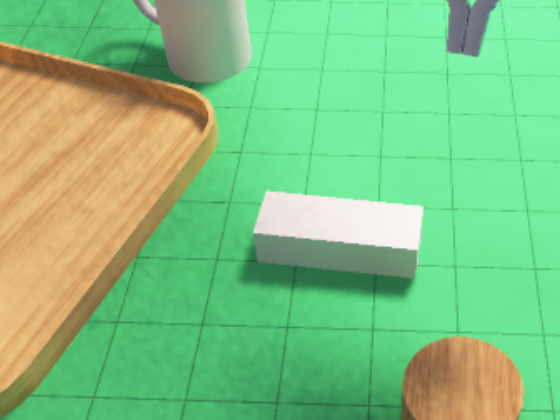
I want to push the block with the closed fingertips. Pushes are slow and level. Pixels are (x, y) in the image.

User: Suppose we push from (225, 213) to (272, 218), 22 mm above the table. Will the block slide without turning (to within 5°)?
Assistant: Yes

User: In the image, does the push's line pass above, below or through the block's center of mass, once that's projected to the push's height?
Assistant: Through it

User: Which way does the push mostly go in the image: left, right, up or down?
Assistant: right
